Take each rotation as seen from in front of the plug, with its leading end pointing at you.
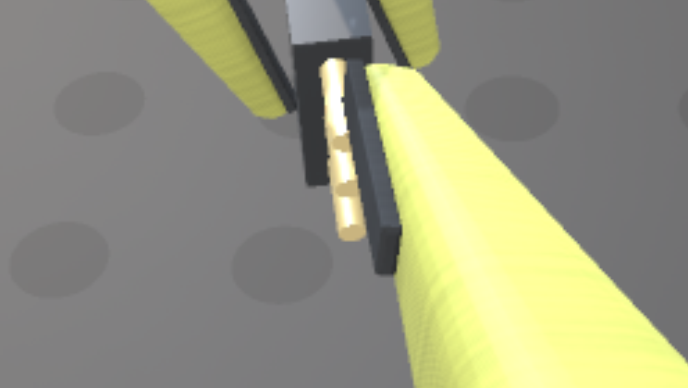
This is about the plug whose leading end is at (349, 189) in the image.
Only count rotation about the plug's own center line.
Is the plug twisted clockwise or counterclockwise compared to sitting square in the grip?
Clockwise
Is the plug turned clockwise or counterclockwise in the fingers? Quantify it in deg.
Clockwise, 19°
